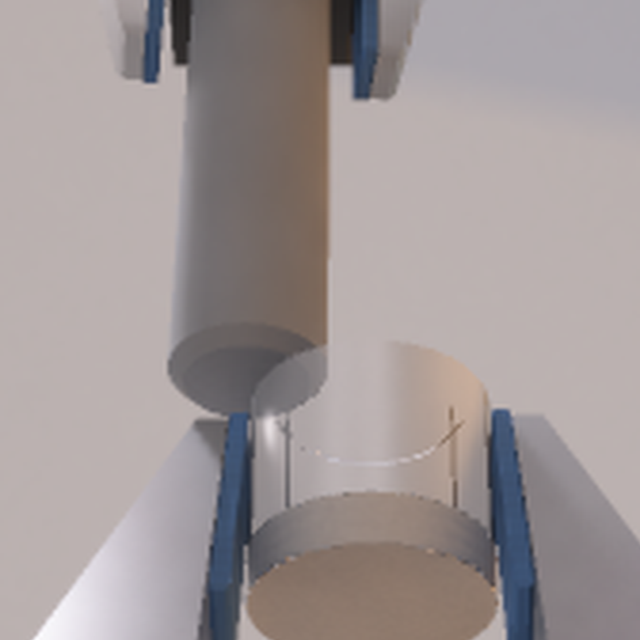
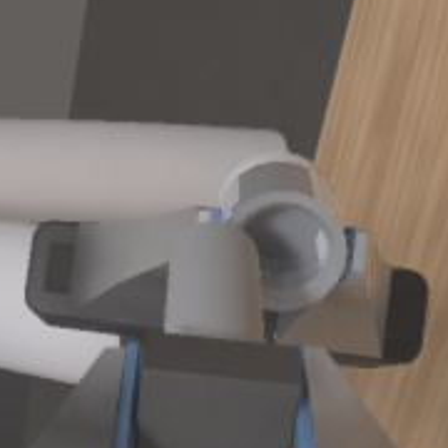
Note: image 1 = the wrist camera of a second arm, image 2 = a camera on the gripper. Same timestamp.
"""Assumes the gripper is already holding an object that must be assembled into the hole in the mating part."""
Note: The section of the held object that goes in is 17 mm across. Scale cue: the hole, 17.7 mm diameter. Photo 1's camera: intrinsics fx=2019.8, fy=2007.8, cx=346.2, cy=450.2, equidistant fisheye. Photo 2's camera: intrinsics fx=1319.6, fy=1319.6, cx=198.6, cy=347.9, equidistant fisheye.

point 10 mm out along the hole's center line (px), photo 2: (284, 272)
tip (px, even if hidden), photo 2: (214, 258)
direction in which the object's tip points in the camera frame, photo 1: [0.00, 0.84, -0.55]
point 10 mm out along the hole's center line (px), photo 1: (369, 334)
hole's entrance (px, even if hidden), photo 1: (370, 409)

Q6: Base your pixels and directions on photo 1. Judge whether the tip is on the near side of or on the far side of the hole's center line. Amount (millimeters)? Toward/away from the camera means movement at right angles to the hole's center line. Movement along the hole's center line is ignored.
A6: near side, 2.0 mm

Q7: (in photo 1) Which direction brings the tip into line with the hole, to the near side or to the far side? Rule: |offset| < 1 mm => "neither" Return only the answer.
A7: far side
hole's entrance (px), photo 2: (282, 252)

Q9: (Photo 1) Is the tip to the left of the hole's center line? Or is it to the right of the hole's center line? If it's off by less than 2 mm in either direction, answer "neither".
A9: left

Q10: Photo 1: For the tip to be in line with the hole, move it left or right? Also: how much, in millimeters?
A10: right, 13.1 mm
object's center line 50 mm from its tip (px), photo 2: (213, 380)
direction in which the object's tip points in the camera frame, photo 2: [0.01, -0.45, 0.89]
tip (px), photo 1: (247, 383)
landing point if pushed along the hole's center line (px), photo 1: (246, 397)
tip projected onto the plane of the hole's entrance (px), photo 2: (214, 254)

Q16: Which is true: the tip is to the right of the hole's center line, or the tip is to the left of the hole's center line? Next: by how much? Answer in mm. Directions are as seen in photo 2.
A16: left, 13.2 mm

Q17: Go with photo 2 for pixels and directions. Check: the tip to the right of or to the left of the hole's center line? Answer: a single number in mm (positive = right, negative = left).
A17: -13.2
